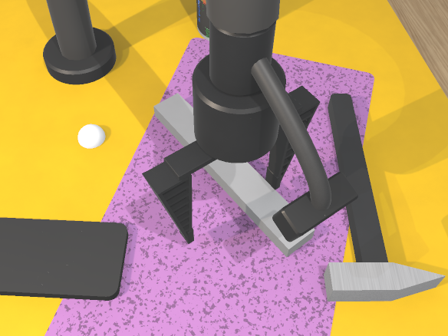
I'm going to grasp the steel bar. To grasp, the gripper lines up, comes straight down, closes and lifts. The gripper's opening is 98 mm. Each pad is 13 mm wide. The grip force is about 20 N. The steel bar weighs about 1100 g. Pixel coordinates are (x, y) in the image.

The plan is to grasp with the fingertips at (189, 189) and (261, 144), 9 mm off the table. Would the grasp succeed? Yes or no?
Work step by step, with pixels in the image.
Way in: clear.
The fingers overlap it by 8 mm from their tips.
Width at the pads: 34 mm
Once gripped, the pads press on it head-on.
Weight: about 1100 g
Center of mass: (227, 167), 1 mm horizontally from the middle of where it's gripped
The pads can hold that.
Answer: Yes
